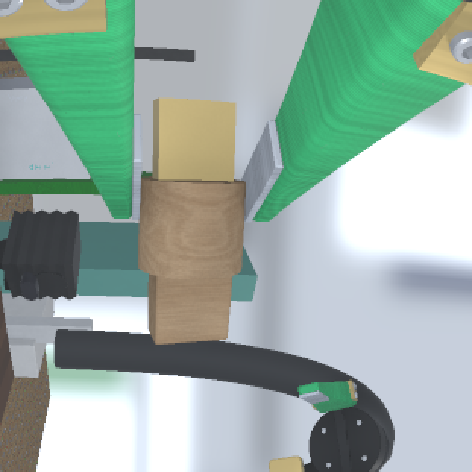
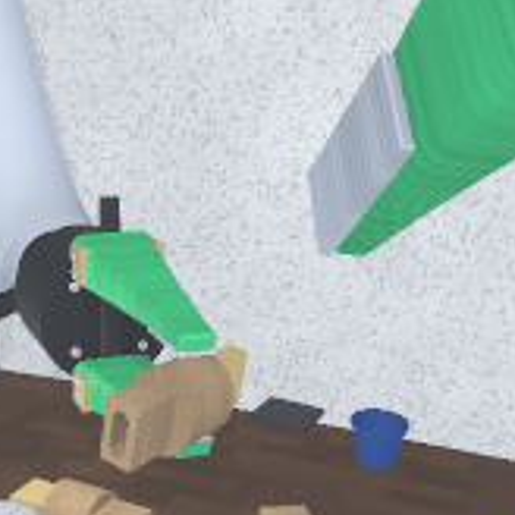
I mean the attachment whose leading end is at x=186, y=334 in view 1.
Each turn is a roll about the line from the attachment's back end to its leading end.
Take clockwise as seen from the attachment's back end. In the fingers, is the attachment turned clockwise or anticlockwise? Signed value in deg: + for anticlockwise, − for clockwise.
8.7
